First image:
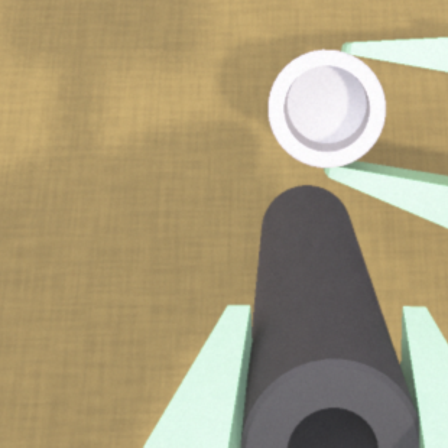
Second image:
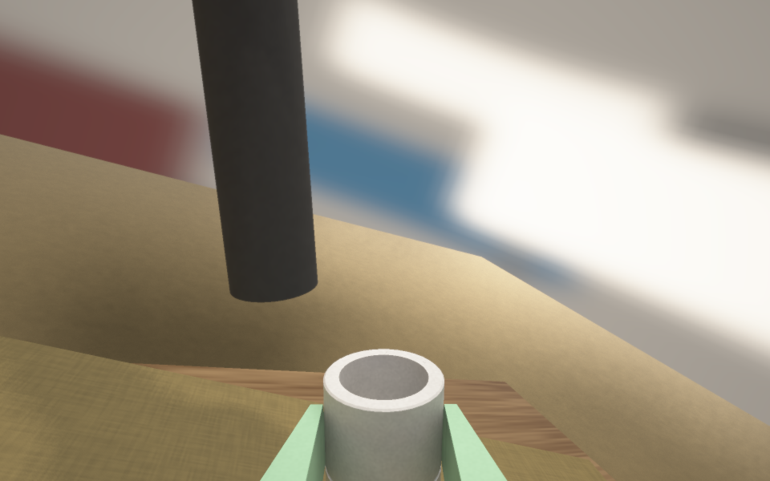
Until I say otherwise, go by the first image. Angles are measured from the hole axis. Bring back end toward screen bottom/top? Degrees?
Toward screen top, 3°
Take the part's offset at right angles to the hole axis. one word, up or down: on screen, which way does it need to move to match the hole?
up
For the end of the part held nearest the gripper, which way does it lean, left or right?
right
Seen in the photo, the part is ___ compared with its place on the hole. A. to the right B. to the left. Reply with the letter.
B
